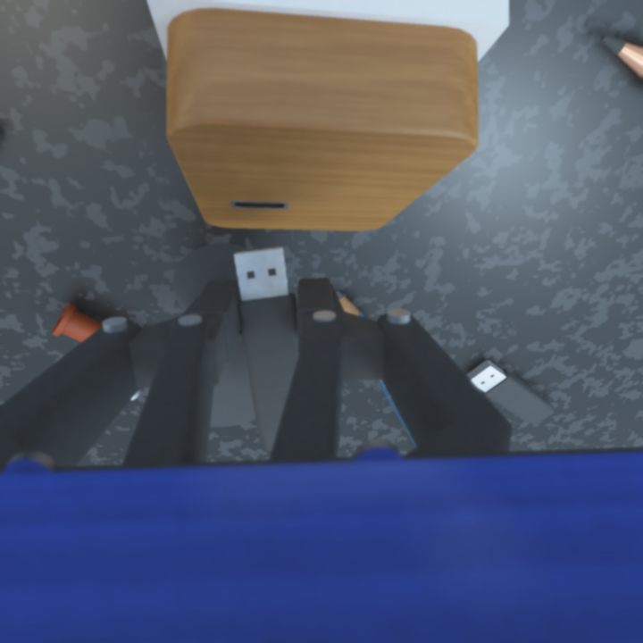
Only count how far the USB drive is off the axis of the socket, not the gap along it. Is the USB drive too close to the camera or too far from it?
Too close
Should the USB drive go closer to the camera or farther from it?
Farther
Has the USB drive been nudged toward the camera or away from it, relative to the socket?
Toward it
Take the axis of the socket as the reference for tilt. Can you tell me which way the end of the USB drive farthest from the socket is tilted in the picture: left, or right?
Right
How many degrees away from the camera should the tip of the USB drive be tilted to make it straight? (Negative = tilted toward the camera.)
12°
